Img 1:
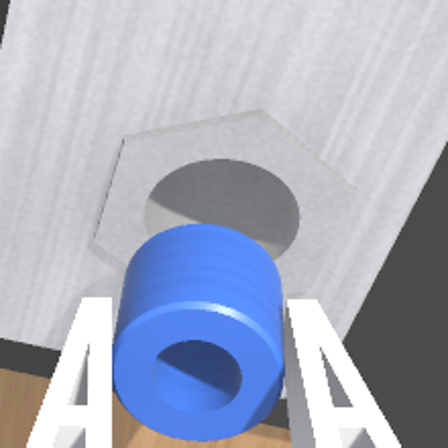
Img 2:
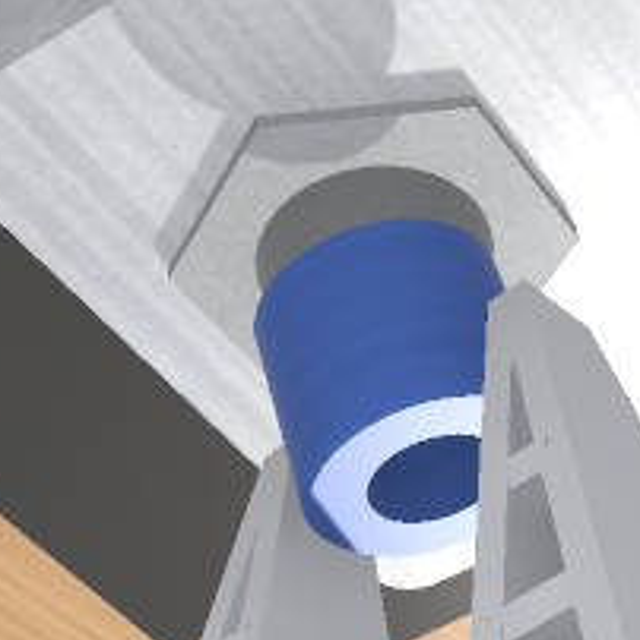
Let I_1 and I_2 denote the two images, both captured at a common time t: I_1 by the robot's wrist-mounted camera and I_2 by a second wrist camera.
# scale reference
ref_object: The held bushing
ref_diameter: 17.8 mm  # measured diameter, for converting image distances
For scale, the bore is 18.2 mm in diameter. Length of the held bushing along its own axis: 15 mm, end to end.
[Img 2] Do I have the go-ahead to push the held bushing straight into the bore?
No. Swing the held bushing's back end 8° left and 7° to the near side, pivoting on its leading end. Move the held bushing 3.4 mm to the far side. Then push it straight in.
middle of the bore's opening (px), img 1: (221, 219)
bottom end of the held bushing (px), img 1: (202, 291)
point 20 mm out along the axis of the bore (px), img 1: (219, 348)
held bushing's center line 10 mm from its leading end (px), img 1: (198, 346)
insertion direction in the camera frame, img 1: [0.07, -0.62, 0.78]
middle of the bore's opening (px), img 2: (374, 259)
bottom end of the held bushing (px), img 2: (377, 307)
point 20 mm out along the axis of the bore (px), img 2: (405, 455)
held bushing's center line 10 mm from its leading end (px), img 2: (414, 418)
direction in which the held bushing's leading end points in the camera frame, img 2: [-0.22, -0.67, 0.71]
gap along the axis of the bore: 9.0 mm
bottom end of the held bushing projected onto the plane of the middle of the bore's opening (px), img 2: (365, 226)
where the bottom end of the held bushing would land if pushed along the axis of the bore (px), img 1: (204, 236)

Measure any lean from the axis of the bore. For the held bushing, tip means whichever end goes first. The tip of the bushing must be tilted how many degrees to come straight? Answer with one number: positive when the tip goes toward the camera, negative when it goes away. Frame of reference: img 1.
+11°

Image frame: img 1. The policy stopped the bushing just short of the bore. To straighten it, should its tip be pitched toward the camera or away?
Its tip should be pitched toward the camera.
